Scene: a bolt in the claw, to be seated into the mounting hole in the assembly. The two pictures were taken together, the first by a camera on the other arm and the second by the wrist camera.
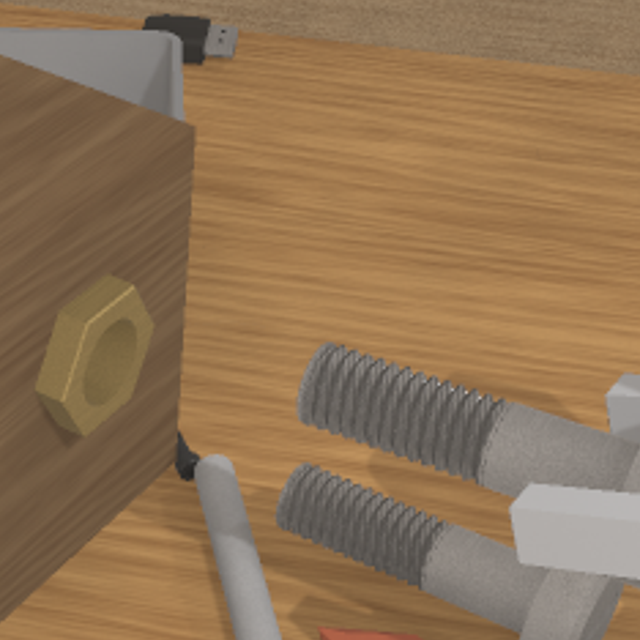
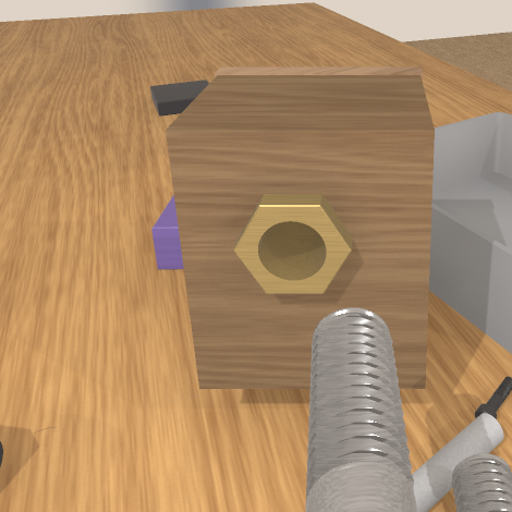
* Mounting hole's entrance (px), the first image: (110, 363)
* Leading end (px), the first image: (314, 381)
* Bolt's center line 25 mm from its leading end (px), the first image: (442, 425)
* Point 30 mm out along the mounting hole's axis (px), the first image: (248, 423)
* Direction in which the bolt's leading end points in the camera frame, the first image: [-0.85, -0.36, 0.38]
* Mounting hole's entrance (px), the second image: (292, 251)
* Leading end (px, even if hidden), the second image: (351, 339)
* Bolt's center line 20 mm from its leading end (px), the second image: (355, 418)
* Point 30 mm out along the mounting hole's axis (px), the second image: (272, 330)
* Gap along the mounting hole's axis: 34 mm
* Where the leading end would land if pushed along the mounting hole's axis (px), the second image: (356, 247)
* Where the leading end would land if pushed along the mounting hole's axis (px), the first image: (160, 316)

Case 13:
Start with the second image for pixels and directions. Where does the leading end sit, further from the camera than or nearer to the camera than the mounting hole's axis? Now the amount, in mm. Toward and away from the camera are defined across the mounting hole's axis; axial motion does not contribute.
4 mm nearer

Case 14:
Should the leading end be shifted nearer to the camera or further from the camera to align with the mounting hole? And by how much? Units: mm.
4 mm further

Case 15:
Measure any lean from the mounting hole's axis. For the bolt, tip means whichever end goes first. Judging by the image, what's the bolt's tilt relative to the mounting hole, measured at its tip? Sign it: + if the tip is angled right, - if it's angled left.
-4.2°

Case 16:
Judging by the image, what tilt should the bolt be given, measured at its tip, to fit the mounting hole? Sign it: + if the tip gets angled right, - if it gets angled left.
4.2°

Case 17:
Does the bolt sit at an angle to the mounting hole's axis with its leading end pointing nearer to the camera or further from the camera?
Further

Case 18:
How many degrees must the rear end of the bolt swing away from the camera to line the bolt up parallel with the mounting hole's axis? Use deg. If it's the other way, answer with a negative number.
2.0

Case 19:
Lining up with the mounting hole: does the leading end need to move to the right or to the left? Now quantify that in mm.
16 mm left

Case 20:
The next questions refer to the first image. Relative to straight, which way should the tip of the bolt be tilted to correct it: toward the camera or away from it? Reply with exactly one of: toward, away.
away

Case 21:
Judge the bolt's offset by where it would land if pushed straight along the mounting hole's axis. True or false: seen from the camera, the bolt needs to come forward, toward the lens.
True
